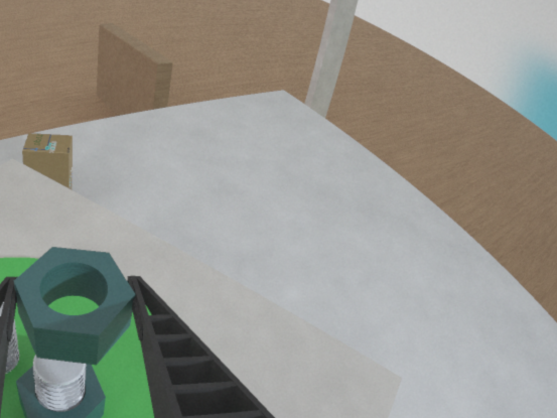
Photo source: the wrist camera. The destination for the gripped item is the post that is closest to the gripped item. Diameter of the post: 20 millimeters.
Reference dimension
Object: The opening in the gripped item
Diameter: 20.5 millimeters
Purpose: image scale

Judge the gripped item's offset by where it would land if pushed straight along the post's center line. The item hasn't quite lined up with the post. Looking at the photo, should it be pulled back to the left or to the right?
It should be pulled back to the left.
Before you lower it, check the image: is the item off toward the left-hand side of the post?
No
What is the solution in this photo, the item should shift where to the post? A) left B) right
A
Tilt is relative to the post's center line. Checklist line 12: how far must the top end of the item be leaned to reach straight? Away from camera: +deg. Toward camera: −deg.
2.1°
